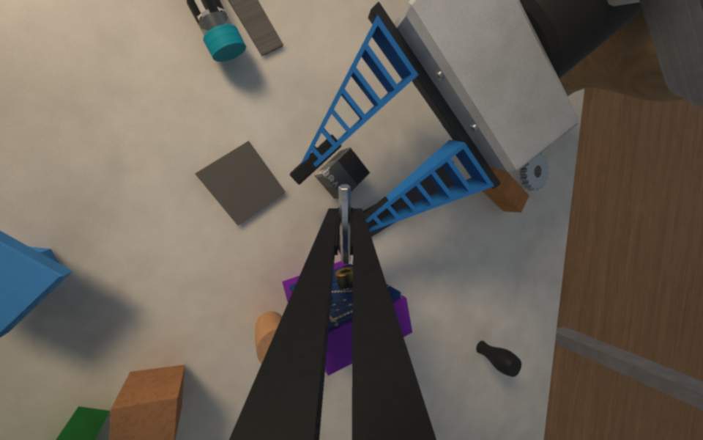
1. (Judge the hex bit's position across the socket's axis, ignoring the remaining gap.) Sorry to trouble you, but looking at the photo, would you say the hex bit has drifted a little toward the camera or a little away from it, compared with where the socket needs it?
away

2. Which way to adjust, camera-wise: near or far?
Near.

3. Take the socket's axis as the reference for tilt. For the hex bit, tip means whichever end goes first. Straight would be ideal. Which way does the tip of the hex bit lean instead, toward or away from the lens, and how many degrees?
Away from the lens, 23.3°

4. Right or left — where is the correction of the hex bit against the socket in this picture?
Left

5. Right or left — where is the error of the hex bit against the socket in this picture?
Right

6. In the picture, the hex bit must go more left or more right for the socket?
More left

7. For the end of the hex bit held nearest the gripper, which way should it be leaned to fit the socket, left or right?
left
